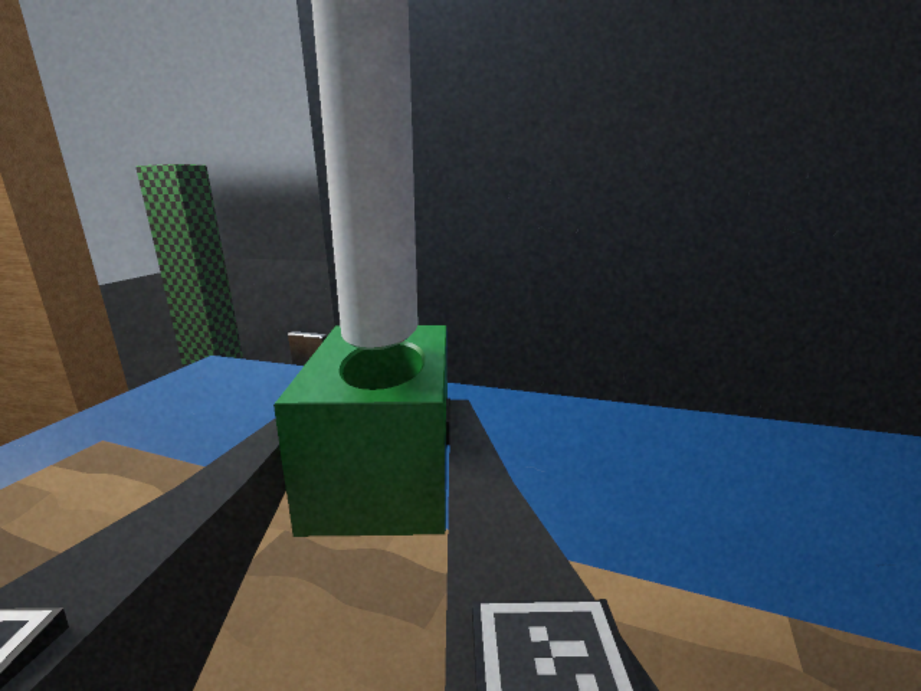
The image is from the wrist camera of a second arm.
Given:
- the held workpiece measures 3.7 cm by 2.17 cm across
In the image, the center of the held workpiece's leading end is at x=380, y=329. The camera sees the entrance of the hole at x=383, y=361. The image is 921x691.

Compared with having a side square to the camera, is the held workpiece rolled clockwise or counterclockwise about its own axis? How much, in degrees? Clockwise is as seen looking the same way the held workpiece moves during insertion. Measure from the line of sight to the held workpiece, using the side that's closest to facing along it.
Clockwise, 9°

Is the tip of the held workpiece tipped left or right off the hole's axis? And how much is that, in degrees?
0°

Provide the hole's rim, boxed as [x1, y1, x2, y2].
[342, 341, 422, 387]

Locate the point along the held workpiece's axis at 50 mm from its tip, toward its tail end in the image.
x=370, y=146

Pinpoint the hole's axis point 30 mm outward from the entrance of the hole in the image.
x=377, y=261

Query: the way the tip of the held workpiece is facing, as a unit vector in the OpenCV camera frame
[0.00, 0.94, 0.34]

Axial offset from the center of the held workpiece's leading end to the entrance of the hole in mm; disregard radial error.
9.9 mm

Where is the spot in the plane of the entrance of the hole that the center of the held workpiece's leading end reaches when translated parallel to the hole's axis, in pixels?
x=382, y=360

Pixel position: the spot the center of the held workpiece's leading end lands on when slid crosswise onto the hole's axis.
x=381, y=330

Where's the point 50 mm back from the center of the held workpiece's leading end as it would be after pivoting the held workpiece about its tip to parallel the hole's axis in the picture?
x=369, y=146
